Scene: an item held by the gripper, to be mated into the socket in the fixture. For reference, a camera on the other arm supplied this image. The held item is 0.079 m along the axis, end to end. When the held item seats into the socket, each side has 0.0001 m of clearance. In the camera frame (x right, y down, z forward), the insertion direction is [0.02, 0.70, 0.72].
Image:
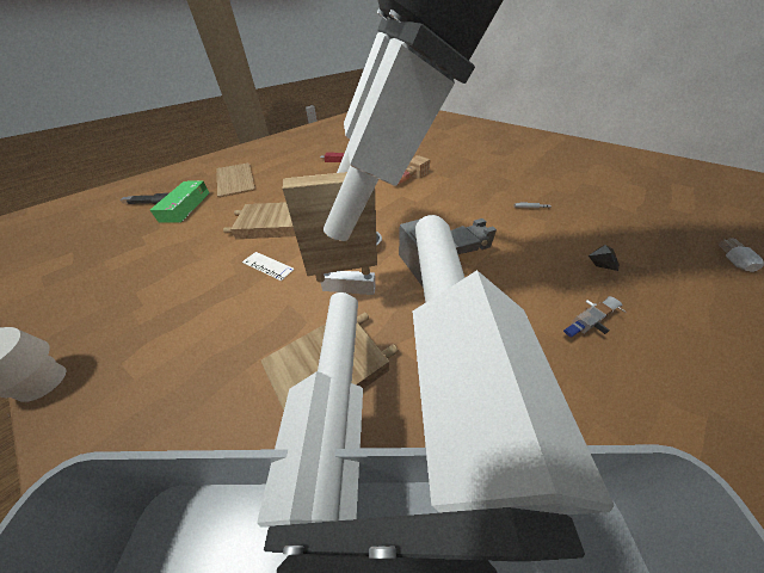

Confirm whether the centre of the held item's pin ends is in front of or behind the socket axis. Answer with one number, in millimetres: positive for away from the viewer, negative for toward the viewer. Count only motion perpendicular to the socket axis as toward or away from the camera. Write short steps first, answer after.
Tip at (343, 276), socket at (347, 274)
Gap along the axis ≈ 9.1 mm
Pushed straight in, it lands at (345, 284)
Its miss has a component of 9.1 px toward the viewer
Scale that way ≈ 0.85 px/mm
Offset = 9.1 / 0.85 = 10.7 mm
=> -10.7

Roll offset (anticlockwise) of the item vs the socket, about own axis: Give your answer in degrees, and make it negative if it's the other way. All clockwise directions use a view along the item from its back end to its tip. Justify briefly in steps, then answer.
Across its tip, its midline runs from (316, 280) to (369, 272)
Matched to the socket, that would run from (317, 274) to (369, 278)
So it's rolled about 20° anticlockwise
=> 20

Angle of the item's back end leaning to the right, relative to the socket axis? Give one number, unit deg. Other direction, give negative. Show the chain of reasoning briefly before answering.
Tip at (343, 276)
50 mm back along its center line: (335, 221)
If it were straight, that would be at (334, 222)
The difference has a component of 1.1 px to the right
At about 1.53 px/mm, that's 1.1 / 1.53 = 0.7 mm
Its back end leans asin(0.7 / 50) = 1° that way, so its tip points to the left
=> 1

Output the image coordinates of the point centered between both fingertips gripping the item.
(335, 222)

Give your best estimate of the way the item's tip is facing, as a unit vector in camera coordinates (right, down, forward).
[0.01, 0.71, 0.71]

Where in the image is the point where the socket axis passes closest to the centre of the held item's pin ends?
(345, 266)
